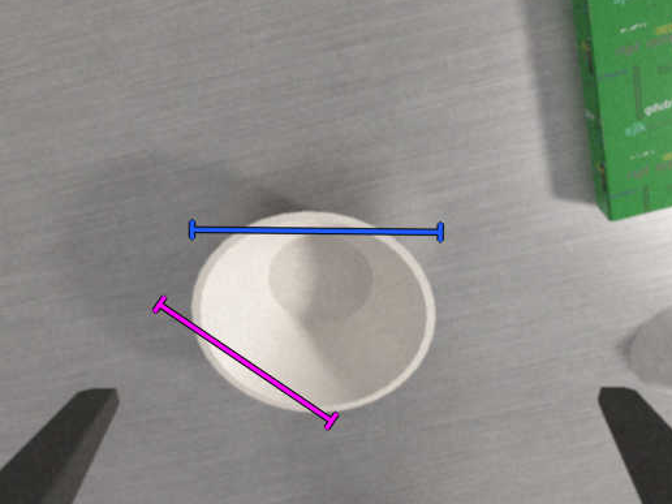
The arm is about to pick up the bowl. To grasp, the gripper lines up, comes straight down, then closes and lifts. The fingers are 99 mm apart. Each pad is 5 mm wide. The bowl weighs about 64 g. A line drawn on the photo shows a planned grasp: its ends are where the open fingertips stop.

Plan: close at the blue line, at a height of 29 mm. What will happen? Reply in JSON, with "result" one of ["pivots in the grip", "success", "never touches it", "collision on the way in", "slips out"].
{"result": "slips out"}
